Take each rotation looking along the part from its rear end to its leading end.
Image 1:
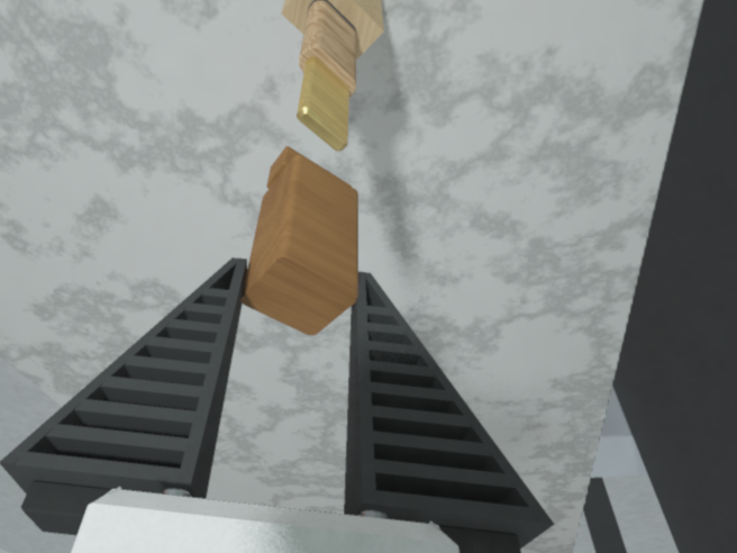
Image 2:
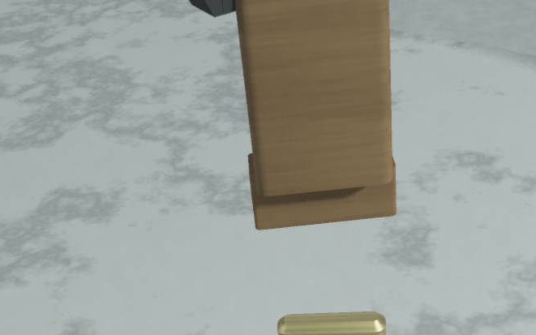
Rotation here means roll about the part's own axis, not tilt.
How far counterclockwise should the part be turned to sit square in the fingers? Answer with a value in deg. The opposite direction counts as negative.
29.2
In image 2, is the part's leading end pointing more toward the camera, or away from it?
away
